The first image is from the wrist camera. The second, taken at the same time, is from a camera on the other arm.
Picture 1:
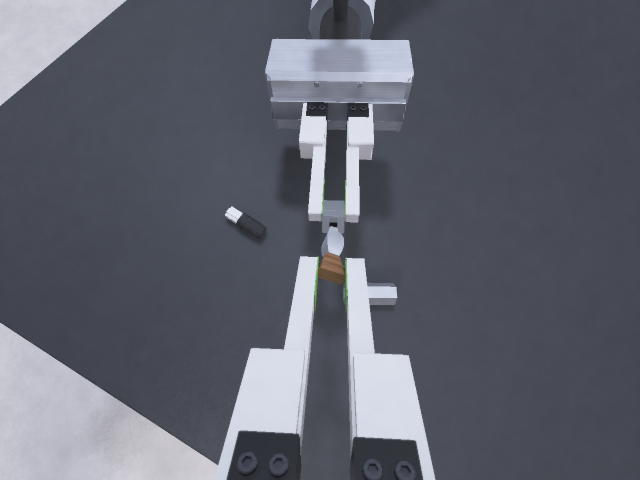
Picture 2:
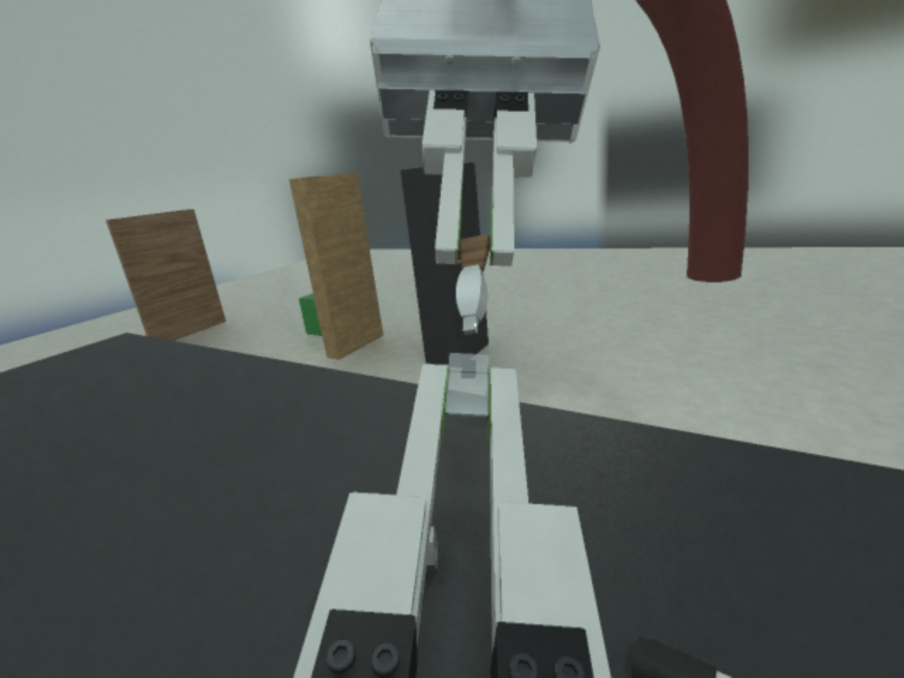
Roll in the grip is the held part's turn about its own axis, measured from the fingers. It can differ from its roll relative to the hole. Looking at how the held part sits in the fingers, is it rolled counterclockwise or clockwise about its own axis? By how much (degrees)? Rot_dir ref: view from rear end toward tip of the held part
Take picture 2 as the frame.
Can't tell exactly from this view: probably between 42.0° clockwise and 7.0° clockwise. I'd look again from closer, or from another side.

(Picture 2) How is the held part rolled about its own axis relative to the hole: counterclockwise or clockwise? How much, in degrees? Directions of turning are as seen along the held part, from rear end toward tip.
Hard to tell from this view: somewhere between 34.0° clockwise and 1.0° counterclockwise. A closer look or another angle would help.

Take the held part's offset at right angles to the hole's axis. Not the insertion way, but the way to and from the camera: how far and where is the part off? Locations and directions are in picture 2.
3.4 mm too close to the camera

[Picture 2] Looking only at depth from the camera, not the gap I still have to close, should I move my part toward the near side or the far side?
Toward the far side.
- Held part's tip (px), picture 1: x=333, y=229
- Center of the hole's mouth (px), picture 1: x=333, y=224
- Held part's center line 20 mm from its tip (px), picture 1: x=332, y=247
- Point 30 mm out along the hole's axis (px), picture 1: x=332, y=250
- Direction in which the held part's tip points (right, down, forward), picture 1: [0.06, -0.54, 0.84]
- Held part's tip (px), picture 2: x=470, y=331
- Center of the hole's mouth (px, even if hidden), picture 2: x=469, y=361
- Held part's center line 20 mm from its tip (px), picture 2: x=472, y=290
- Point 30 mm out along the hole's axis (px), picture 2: x=472, y=297
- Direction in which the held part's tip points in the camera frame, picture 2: [-0.07, 0.86, -0.50]
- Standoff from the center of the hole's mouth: 11.3 mm
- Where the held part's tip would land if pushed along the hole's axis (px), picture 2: x=468, y=357
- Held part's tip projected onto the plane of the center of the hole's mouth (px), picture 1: x=333, y=220

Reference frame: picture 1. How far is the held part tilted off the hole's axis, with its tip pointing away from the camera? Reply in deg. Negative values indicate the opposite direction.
0.0
